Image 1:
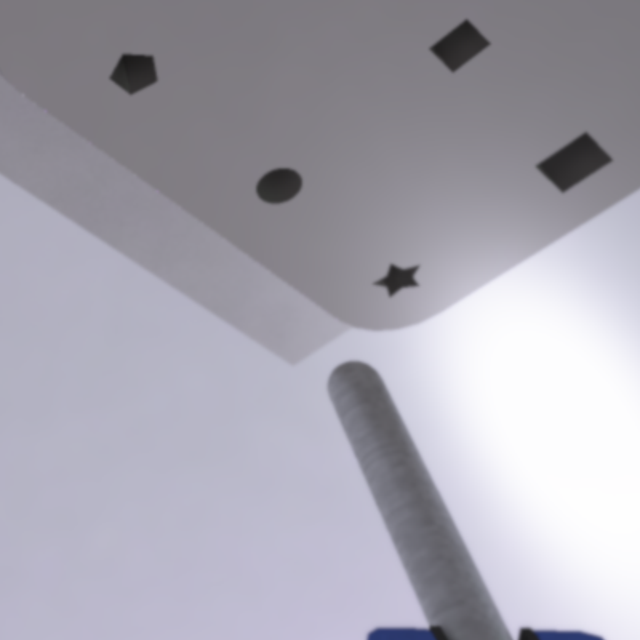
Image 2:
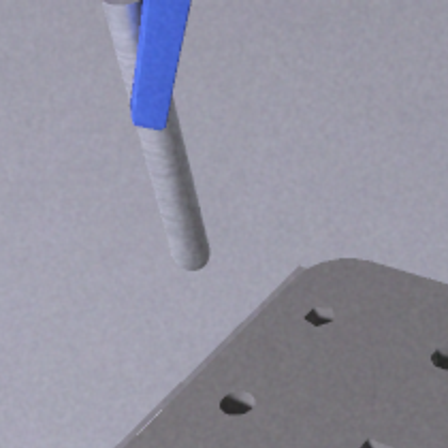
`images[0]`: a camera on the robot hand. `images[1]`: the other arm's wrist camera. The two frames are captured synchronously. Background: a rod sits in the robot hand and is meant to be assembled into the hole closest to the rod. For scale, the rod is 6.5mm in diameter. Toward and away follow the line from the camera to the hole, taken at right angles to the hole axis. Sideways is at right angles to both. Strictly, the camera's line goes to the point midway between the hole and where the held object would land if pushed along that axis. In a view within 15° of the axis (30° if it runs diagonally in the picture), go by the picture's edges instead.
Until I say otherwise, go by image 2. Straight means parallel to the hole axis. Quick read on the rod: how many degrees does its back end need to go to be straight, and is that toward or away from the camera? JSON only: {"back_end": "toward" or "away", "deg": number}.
{"back_end": "away", "deg": 4}
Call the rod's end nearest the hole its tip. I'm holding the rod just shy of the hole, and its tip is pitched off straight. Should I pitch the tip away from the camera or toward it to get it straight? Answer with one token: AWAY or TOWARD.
TOWARD
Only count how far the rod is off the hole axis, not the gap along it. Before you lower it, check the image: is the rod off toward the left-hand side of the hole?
Yes
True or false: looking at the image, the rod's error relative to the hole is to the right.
False
